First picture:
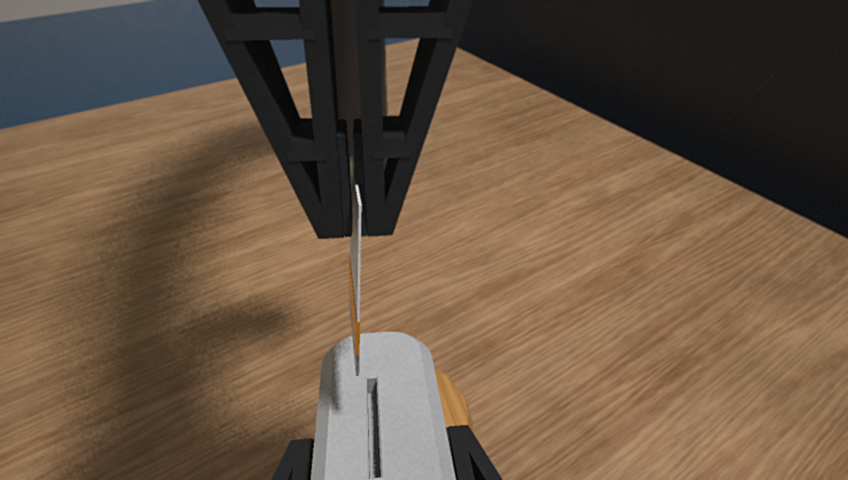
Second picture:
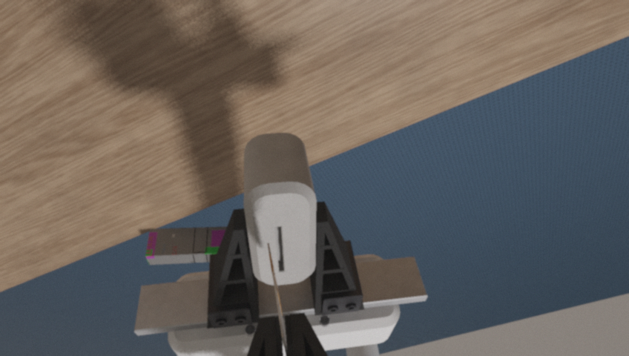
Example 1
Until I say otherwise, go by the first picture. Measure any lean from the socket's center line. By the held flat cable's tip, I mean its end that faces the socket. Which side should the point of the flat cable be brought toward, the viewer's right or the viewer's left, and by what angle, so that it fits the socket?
The viewer's right, 4°
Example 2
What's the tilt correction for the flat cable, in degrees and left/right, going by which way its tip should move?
4° right
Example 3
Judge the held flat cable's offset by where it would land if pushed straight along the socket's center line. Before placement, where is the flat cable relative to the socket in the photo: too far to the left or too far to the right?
It's too far to the left.
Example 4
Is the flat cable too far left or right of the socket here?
left
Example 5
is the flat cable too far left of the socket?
yes
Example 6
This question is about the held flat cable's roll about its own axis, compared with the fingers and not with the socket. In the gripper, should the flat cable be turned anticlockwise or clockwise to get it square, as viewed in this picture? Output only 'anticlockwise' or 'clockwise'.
clockwise
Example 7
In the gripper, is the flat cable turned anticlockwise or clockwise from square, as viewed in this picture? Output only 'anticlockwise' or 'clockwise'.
anticlockwise
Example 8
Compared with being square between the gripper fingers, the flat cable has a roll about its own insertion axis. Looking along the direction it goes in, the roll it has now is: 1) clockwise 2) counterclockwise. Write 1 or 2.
2
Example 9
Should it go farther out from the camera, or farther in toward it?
Farther in toward the camera, 7.7 mm.
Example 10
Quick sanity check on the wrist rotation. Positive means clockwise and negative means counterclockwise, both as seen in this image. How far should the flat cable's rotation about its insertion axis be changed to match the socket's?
4°
